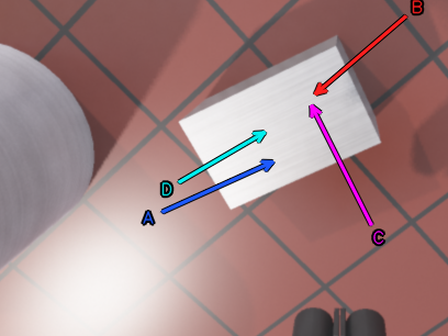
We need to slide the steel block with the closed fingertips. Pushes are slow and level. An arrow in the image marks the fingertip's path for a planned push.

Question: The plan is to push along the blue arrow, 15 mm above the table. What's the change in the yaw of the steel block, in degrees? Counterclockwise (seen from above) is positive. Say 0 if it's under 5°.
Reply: 27
